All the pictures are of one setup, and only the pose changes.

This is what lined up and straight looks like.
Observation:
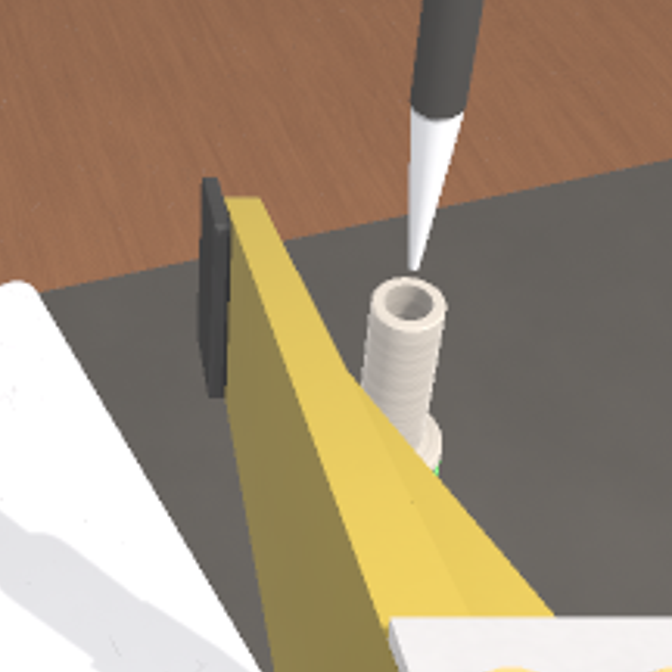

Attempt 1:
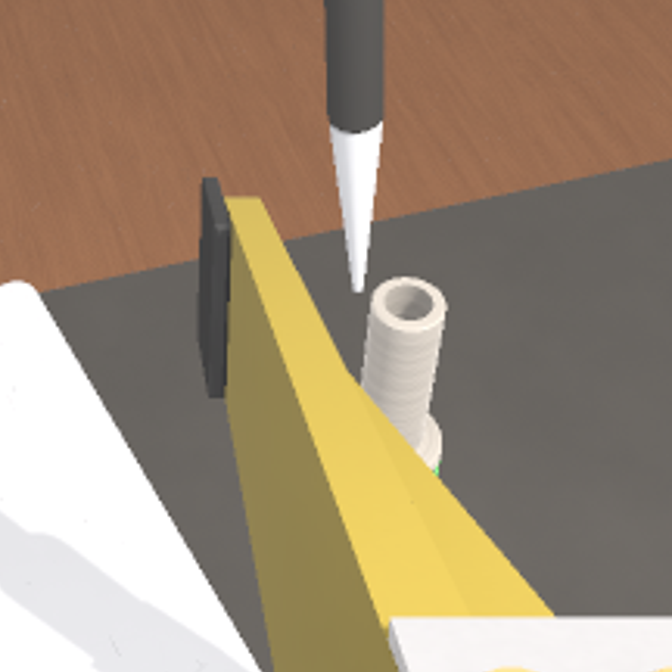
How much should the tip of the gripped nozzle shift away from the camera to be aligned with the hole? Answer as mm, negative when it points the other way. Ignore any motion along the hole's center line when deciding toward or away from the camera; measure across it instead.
7.1
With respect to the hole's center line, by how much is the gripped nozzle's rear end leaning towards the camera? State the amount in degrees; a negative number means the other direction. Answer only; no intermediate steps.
-3.1
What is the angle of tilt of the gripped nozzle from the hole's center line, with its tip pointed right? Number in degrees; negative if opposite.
5.0
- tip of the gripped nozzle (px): (358, 288)
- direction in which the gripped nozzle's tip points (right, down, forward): [0.13, 0.74, 0.66]
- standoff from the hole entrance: 9.6 mm
